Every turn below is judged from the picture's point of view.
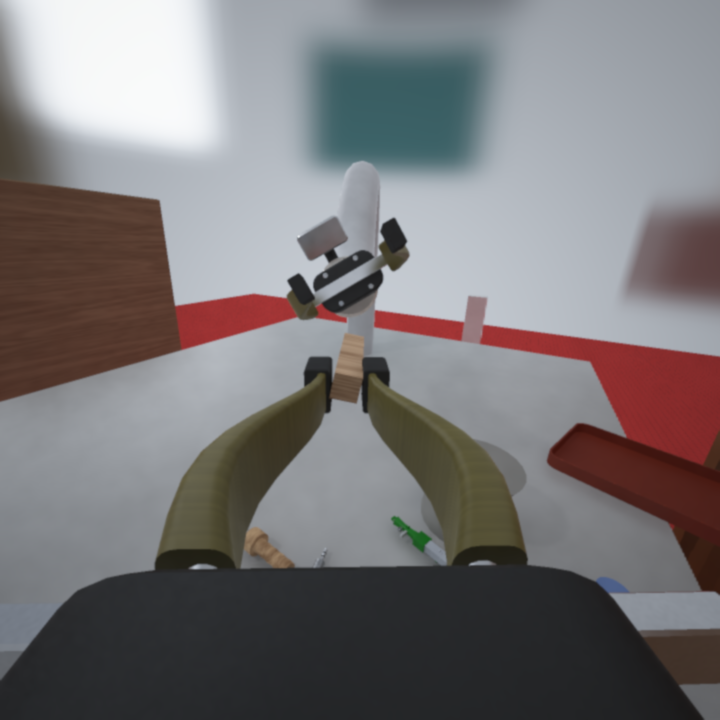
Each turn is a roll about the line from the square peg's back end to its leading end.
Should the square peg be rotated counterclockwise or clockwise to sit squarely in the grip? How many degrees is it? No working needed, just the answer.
Counterclockwise, 11°
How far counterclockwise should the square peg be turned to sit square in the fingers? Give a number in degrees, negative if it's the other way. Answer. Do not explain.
11
